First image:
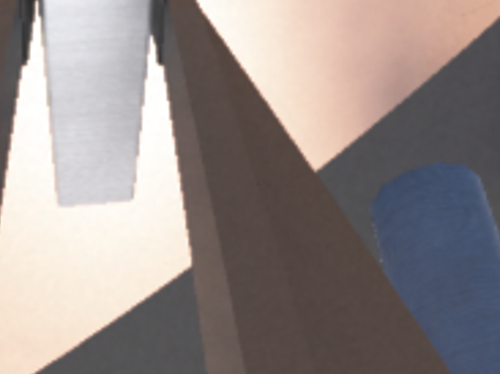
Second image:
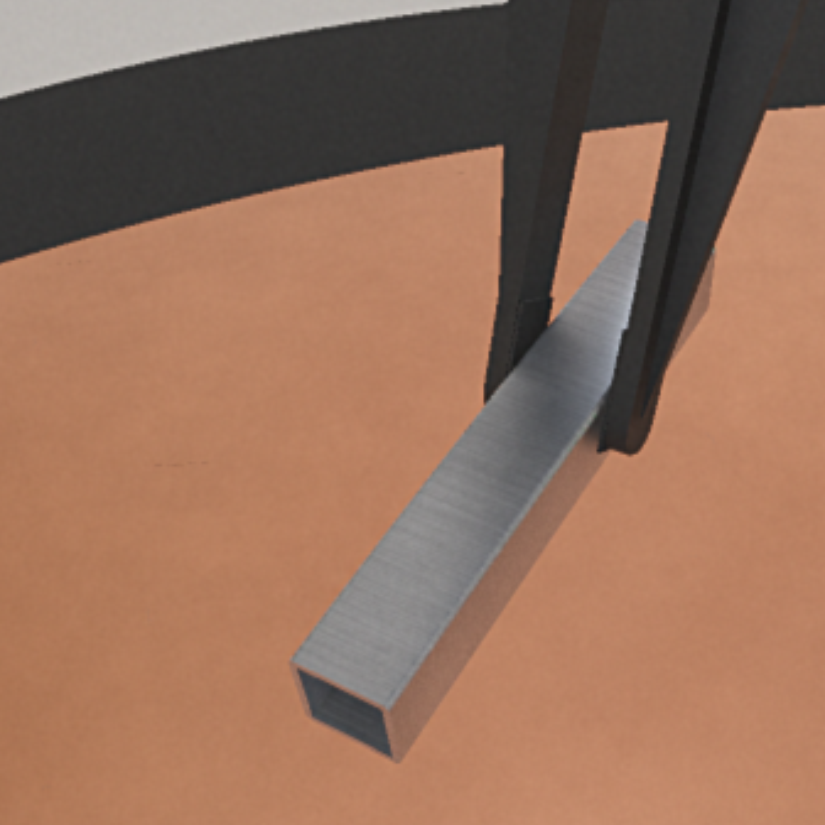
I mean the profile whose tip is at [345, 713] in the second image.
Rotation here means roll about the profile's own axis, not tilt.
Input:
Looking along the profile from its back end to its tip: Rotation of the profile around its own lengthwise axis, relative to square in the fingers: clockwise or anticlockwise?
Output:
Anticlockwise

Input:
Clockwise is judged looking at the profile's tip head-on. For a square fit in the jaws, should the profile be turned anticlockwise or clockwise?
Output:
Anticlockwise

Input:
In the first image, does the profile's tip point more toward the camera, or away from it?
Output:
Away
